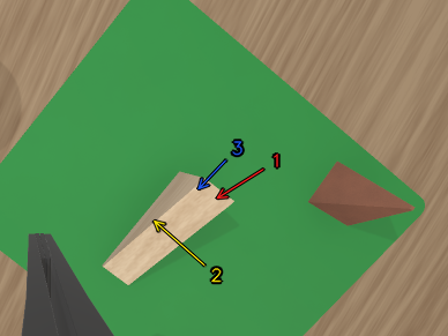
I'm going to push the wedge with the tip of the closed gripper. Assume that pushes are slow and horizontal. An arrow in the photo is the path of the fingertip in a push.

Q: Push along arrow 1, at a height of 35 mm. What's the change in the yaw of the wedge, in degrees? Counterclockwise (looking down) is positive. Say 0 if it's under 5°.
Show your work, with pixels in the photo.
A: The push goes from (263, 169) to (217, 198).
In the photo, it goes mostly left.
The center of mass is at (171, 219). Projected to the push's height, it's at (181, 225).
The push's line passes through the center of mass.
Pushing left, through the center of mass, slides it with almost no turn.
Answer: 0
